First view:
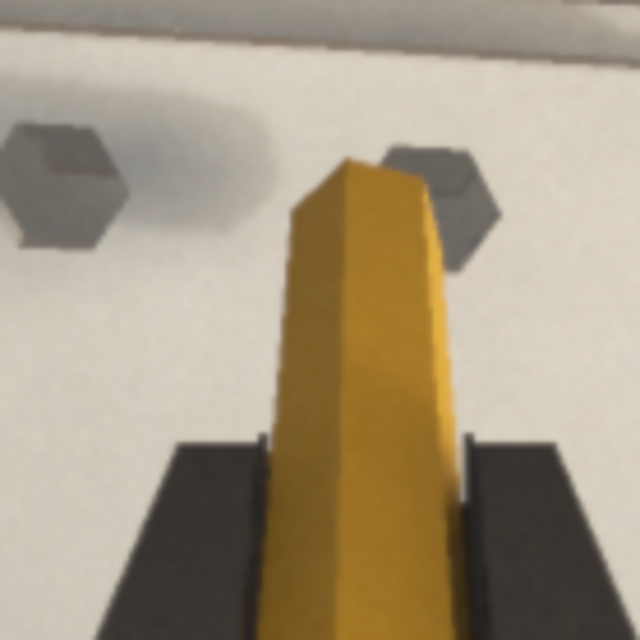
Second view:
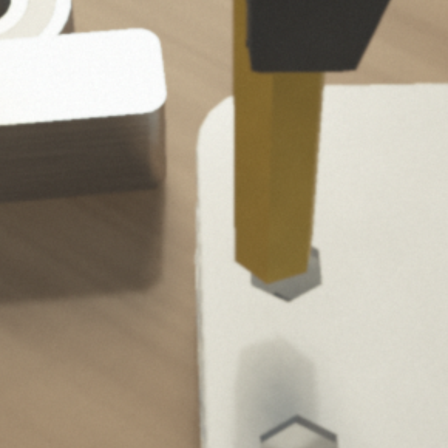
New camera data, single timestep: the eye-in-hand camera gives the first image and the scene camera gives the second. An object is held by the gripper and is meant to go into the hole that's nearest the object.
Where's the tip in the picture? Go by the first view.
(366, 230)
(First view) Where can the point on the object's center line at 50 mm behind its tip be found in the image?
(366, 460)
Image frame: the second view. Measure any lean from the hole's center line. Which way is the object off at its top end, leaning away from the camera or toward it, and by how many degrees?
Away from the camera, 2°
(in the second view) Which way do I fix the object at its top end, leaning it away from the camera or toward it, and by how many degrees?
Toward the camera, 2°
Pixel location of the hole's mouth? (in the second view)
(285, 267)
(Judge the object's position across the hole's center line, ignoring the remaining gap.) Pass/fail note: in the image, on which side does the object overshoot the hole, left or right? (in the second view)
Left
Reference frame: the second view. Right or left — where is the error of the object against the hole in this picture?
Left
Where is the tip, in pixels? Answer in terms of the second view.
(273, 249)
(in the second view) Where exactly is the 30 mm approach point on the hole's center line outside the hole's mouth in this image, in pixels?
(296, 168)
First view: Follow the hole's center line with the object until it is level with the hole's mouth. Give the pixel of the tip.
(371, 175)
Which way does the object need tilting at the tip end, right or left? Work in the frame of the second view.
Left
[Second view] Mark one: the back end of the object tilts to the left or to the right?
left
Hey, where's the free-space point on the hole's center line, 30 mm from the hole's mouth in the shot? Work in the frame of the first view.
(421, 334)
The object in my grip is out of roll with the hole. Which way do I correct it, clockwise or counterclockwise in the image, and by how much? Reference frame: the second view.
Counterclockwise, by 13°.
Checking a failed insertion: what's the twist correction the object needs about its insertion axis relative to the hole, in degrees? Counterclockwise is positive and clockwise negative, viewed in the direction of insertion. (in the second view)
13°
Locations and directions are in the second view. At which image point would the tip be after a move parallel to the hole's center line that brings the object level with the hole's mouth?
(269, 293)
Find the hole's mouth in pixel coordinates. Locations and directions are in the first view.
(426, 210)
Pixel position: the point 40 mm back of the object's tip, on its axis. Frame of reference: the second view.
(279, 91)
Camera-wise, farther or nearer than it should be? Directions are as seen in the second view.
Nearer
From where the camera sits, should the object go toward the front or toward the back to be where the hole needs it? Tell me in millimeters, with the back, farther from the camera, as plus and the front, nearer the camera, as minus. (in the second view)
+5.8 mm
